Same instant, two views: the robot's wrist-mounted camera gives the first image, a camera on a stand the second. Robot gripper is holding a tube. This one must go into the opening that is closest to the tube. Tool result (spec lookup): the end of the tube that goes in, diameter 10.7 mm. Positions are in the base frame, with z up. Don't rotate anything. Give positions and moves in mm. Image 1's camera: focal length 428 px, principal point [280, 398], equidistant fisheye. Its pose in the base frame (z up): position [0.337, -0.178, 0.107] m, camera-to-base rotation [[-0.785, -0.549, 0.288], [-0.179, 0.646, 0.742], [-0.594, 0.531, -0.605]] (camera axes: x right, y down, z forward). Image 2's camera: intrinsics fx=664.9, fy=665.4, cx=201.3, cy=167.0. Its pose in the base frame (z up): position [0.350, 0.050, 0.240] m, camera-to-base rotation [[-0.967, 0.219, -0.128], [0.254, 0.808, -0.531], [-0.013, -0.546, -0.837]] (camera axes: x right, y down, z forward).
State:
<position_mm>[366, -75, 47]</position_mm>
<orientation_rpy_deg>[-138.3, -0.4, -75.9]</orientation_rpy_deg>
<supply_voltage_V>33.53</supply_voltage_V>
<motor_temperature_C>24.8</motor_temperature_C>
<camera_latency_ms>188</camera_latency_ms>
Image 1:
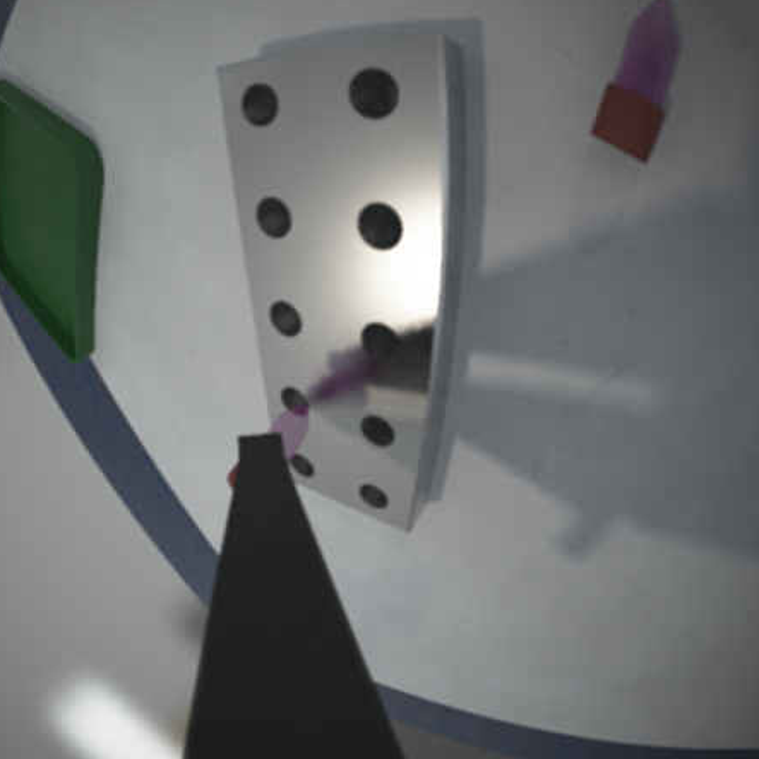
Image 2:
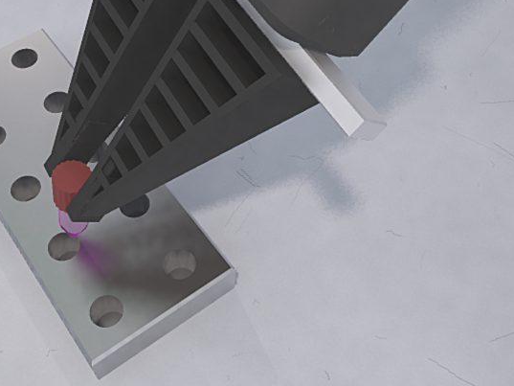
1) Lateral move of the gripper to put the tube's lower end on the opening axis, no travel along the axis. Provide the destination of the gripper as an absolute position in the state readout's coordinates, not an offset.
[371, -72, 47]
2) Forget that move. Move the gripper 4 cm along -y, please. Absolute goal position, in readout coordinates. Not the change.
[366, -115, 47]
